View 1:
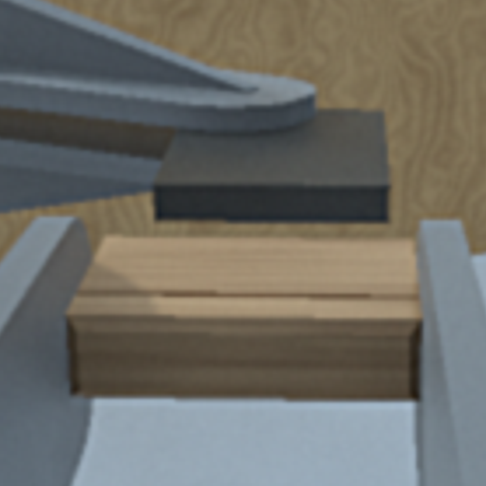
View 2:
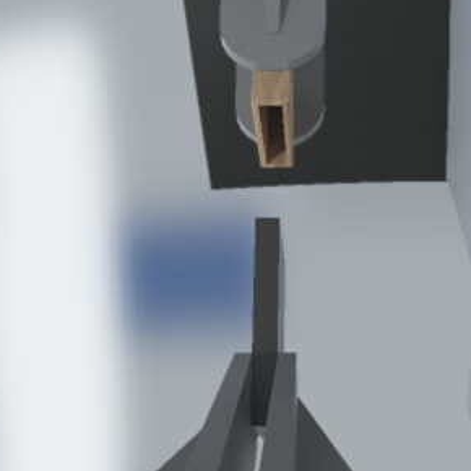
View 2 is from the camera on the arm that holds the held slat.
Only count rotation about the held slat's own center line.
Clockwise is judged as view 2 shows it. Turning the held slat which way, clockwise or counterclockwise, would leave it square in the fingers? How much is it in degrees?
0.0 degrees

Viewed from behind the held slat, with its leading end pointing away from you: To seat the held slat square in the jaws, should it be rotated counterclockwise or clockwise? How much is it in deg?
0.0 degrees

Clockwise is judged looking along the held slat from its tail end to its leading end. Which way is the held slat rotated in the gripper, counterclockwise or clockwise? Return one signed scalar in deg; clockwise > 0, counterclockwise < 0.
0.0

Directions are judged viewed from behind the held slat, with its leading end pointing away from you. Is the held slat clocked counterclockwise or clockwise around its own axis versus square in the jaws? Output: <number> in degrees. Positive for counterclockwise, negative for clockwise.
0.0
